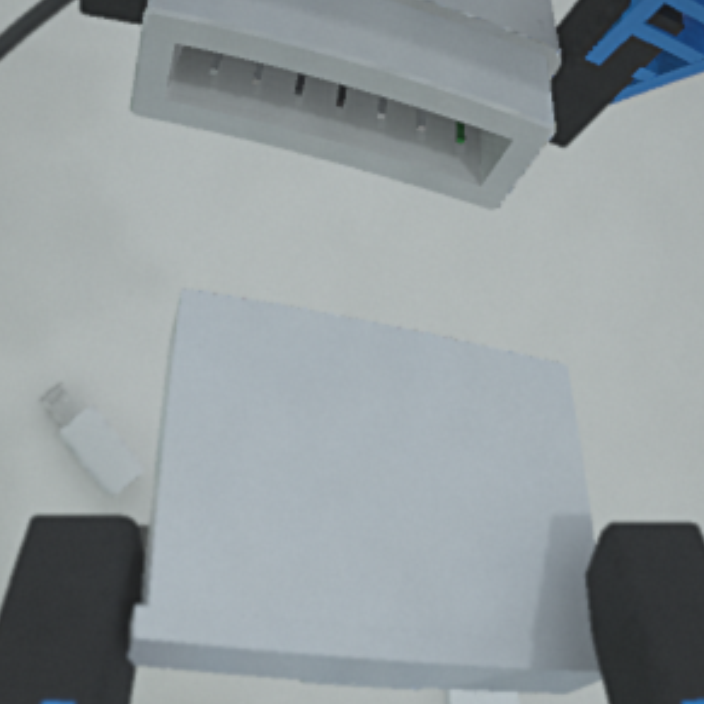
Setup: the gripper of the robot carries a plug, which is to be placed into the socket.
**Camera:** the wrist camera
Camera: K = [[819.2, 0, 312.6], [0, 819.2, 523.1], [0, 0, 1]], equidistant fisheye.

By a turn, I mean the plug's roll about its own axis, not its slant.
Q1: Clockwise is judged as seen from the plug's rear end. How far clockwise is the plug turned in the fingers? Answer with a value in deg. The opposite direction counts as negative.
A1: 15.5

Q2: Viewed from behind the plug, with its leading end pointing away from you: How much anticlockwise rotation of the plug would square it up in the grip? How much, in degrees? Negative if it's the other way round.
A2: 15.5

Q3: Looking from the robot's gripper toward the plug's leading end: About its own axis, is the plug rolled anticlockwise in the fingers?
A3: no
